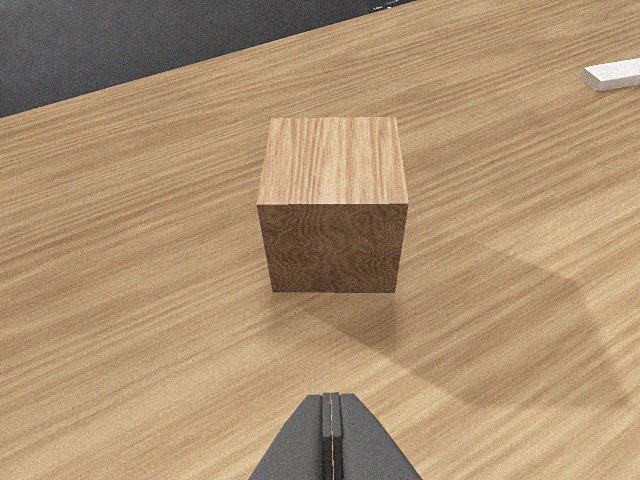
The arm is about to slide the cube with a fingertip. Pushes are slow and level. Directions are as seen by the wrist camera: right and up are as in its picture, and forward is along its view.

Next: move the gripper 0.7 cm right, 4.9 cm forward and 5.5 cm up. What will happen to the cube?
It slides, and turns counterclockwise by about 10° (seen from above).

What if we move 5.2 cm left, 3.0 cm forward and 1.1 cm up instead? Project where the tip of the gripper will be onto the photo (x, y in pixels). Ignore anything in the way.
(191, 353)
